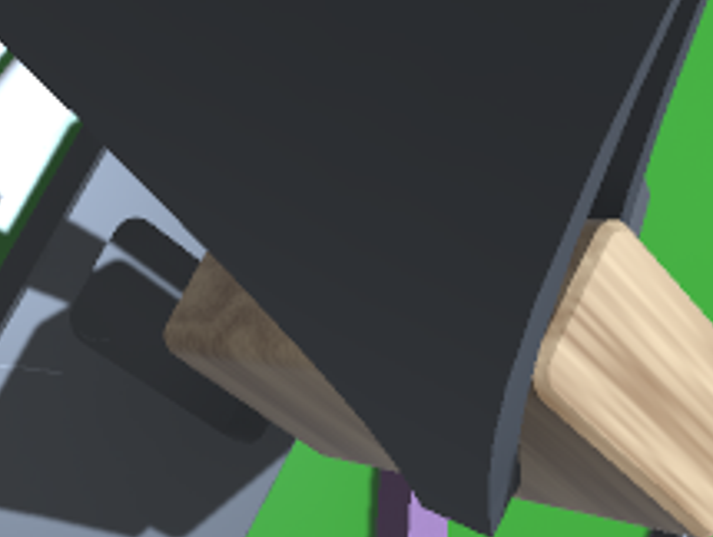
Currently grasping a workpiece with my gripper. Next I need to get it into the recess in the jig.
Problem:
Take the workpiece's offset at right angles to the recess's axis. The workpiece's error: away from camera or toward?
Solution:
Away from the camera.
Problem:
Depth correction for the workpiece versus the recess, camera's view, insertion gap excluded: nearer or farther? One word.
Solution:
nearer
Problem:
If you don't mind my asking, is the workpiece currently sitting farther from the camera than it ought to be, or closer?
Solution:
farther
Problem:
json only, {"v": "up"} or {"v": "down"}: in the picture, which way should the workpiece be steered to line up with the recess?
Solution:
{"v": "up"}
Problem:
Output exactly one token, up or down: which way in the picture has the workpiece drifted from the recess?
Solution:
down
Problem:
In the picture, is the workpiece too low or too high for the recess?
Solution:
It's too low in the picture.
